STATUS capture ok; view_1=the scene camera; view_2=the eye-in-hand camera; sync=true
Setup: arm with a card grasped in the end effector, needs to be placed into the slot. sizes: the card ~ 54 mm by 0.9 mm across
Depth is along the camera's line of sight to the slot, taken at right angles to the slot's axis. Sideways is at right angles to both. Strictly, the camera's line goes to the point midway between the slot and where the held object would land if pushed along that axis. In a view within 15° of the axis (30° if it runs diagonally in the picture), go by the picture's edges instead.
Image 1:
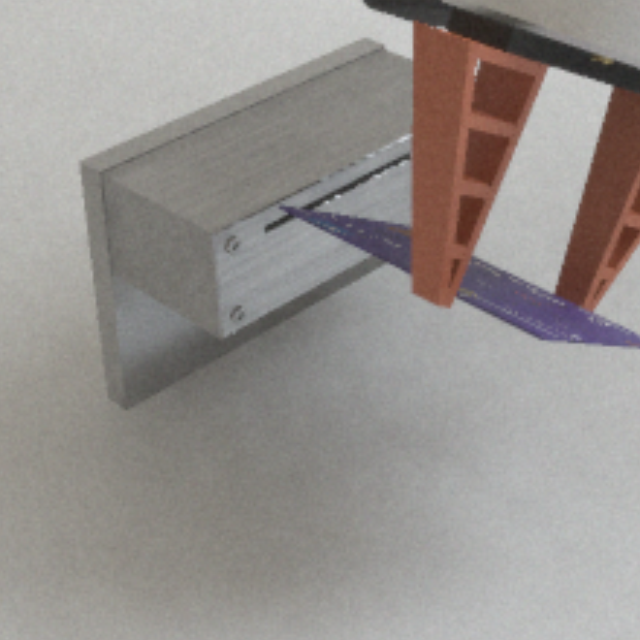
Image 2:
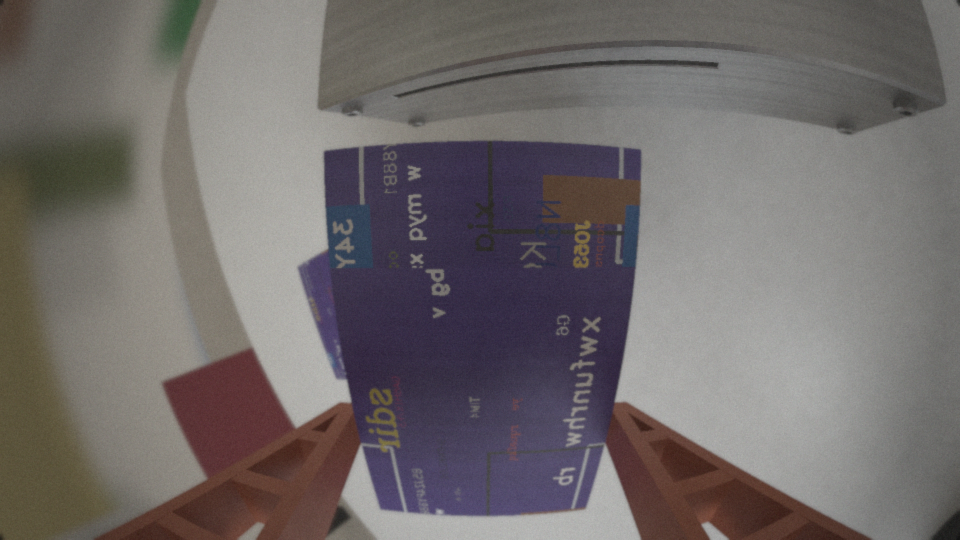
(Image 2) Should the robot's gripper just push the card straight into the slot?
No. Twist the card 30° counterclockwise, as seen from its rear end. Shift the card 7 mm right and 4 mm toward the camera. Then slide it straight in.
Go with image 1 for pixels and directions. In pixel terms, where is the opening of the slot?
[340, 191]
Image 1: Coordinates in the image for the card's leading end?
[346, 217]
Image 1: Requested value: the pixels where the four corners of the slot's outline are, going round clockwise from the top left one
[266, 225], [409, 152], [409, 159], [266, 232]
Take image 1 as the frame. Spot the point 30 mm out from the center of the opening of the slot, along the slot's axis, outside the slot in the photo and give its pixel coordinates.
[420, 229]
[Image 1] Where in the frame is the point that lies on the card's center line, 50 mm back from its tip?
[488, 286]
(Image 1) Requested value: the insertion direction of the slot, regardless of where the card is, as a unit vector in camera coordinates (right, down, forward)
[-0.69, -0.27, 0.67]
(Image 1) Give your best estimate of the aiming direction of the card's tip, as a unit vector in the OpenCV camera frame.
[-0.69, -0.27, 0.67]
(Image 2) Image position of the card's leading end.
[482, 140]
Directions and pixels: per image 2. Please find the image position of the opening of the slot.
[529, 70]
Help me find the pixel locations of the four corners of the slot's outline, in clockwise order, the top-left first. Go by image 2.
[391, 96], [717, 63], [715, 68], [399, 98]
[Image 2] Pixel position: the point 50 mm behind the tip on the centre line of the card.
[483, 412]
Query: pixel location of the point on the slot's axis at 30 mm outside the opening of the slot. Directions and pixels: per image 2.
[529, 265]
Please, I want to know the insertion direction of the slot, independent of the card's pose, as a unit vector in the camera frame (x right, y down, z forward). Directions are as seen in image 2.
[0.00, -0.97, -0.23]
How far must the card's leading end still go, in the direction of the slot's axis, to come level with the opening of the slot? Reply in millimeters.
11 mm
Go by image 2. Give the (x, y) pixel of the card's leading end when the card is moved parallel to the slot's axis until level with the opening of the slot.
[482, 78]
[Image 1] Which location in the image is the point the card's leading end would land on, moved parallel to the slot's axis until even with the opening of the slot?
[318, 203]
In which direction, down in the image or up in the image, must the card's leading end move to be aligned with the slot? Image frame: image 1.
Up
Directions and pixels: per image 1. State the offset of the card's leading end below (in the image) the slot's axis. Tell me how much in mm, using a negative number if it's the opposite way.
6
